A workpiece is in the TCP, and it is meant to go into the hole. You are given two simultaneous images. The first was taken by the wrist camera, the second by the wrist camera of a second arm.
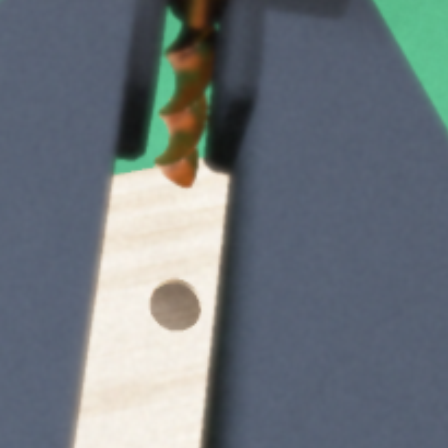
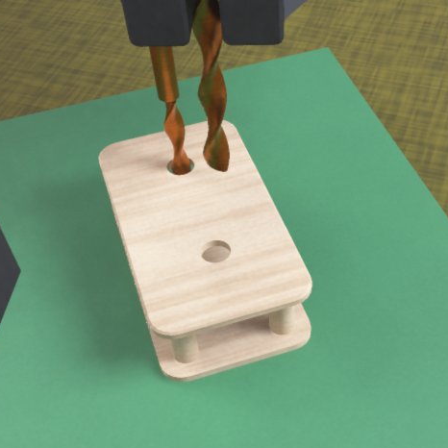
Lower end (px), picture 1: [174, 172]
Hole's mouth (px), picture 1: [175, 304]
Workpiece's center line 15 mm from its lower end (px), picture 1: [184, 101]
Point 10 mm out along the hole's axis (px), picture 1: [184, 278]
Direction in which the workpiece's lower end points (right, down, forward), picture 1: [0.02, 0.49, 0.87]
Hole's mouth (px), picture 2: [215, 251]
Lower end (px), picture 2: [216, 165]
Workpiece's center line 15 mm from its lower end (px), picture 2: [211, 80]
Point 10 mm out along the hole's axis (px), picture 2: [210, 212]
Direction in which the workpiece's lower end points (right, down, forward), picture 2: [-0.01, 0.58, 0.81]
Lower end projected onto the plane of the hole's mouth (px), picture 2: [229, 272]
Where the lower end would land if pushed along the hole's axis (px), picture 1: [154, 254]

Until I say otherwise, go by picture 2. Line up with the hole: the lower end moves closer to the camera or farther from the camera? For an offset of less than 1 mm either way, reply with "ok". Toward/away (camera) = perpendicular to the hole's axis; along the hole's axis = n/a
Farther

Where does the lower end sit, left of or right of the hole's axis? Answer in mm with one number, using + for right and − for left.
2.1

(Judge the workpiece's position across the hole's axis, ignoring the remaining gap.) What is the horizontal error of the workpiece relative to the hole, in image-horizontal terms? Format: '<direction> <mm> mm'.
right 2.1 mm

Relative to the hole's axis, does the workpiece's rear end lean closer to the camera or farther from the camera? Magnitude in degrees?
0.5° closer

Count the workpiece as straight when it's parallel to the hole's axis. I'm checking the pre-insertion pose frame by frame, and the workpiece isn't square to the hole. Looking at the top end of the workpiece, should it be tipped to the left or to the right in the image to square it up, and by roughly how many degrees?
To the left, about 2.2°
